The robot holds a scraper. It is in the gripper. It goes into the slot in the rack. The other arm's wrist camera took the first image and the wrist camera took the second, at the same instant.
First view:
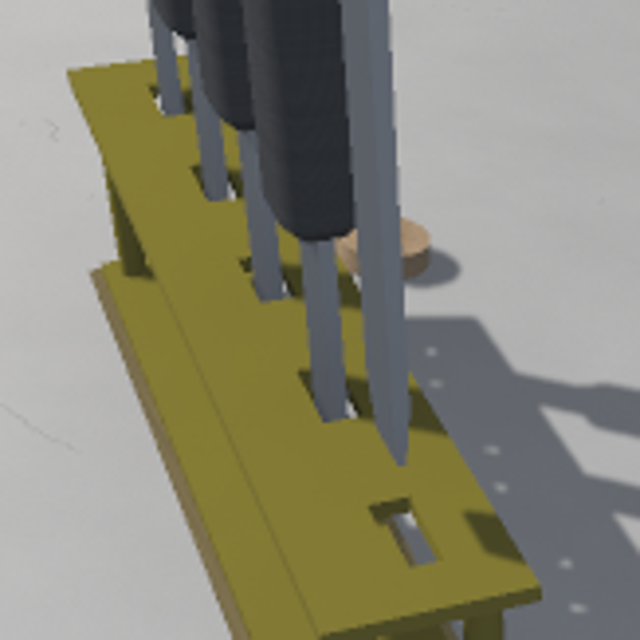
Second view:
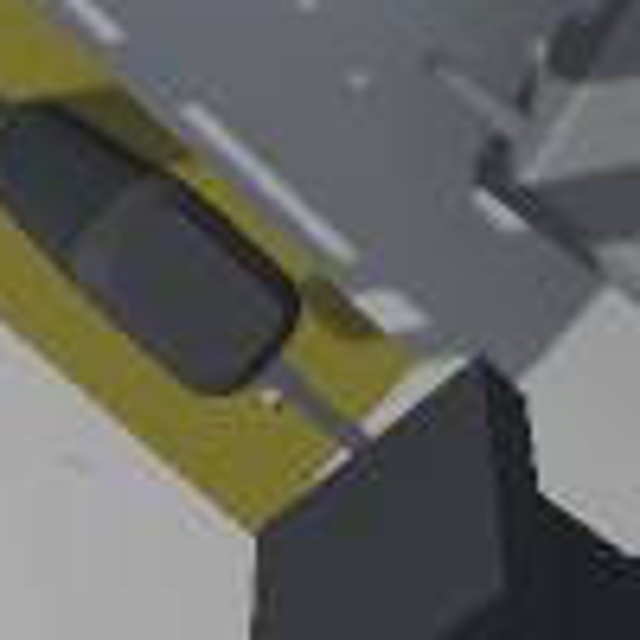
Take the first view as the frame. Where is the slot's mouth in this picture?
[404, 532]
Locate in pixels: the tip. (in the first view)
[391, 446]
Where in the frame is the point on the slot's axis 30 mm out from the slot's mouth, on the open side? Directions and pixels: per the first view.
[392, 311]
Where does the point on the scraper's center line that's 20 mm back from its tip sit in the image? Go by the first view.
[381, 295]
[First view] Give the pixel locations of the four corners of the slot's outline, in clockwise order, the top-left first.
[366, 505], [409, 496], [444, 560], [400, 569]
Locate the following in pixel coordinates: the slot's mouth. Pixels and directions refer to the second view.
[248, 353]
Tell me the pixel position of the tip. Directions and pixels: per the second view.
[244, 348]
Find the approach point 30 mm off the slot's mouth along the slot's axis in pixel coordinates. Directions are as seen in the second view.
[326, 419]
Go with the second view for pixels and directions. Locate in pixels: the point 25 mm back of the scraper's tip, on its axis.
[311, 405]
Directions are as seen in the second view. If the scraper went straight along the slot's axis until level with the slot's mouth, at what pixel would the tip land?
[221, 329]
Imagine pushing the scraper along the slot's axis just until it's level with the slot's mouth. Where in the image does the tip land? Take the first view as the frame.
[395, 513]
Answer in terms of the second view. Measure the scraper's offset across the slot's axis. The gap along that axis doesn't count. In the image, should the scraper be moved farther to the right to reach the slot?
Yes
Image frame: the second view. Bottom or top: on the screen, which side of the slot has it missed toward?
top
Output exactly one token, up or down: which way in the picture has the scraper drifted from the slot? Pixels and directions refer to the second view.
up
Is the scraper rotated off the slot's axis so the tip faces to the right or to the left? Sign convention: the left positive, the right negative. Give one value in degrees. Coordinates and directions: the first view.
0.0
